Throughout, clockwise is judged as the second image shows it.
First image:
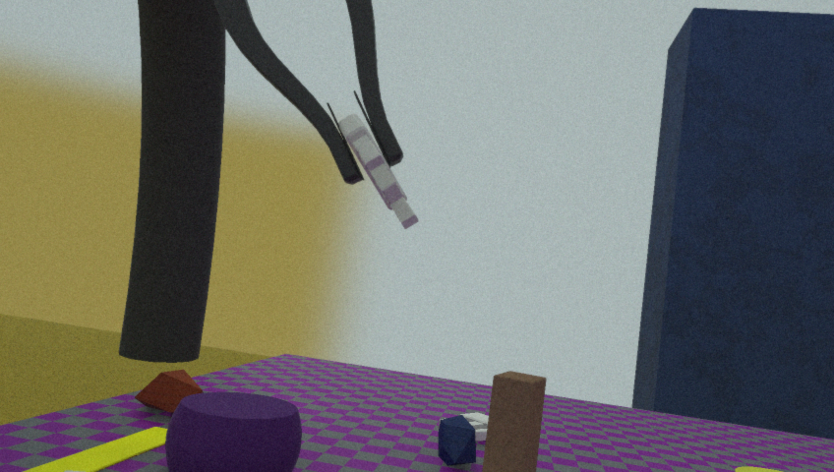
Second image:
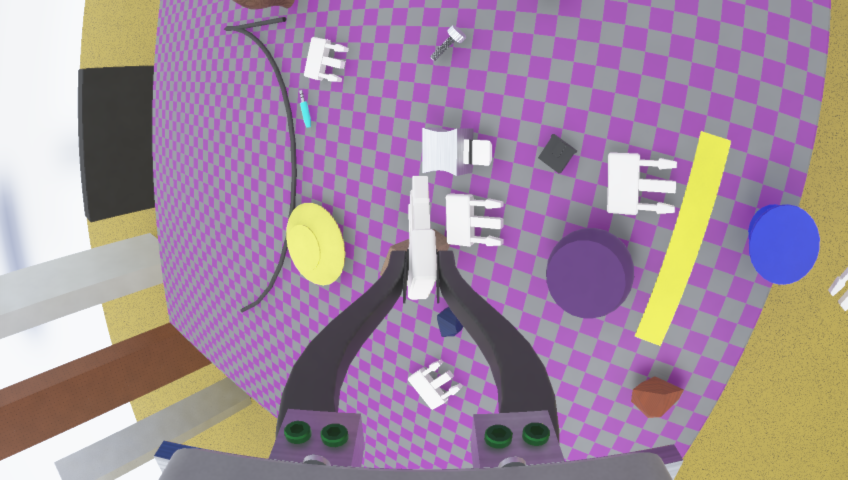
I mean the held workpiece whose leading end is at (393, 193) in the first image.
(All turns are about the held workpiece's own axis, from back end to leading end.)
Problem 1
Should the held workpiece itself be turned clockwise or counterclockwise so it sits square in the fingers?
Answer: counterclockwise

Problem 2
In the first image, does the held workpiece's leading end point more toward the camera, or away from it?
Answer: toward
